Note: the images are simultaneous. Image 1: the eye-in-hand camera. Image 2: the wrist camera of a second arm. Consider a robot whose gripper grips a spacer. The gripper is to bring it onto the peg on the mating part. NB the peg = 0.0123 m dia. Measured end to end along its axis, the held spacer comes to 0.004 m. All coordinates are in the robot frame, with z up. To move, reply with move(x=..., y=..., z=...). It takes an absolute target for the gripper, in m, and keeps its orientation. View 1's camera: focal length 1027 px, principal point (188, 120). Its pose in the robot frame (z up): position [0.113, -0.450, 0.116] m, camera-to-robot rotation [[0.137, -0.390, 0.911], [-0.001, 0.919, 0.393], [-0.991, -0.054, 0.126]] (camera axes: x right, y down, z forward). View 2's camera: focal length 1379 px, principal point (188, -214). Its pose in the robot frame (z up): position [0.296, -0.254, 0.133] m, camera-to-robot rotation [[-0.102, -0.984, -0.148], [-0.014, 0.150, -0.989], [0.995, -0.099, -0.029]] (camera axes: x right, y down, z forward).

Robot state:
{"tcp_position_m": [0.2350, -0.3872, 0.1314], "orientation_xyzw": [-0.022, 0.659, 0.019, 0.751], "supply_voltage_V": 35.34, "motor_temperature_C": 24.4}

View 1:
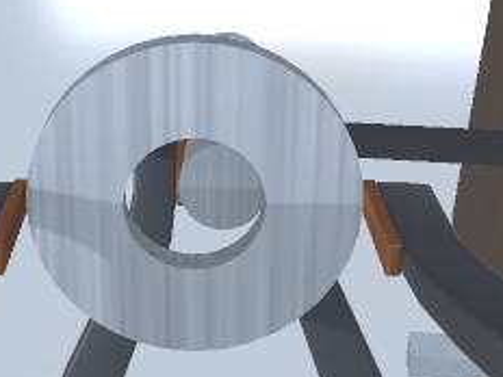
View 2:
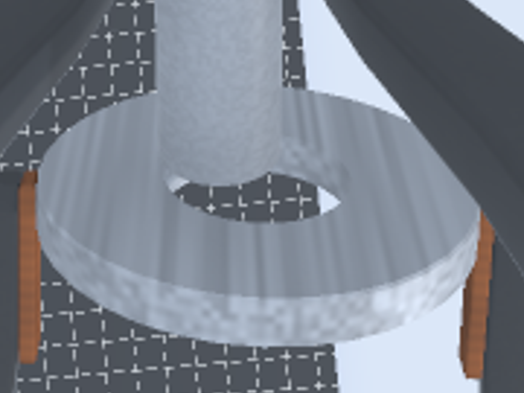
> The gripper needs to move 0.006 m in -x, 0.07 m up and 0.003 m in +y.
move(x=0.2290, y=-0.3842, z=0.2014)
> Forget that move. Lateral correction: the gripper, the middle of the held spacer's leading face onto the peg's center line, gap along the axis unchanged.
move(x=0.2353, y=-0.3870, z=0.1276)
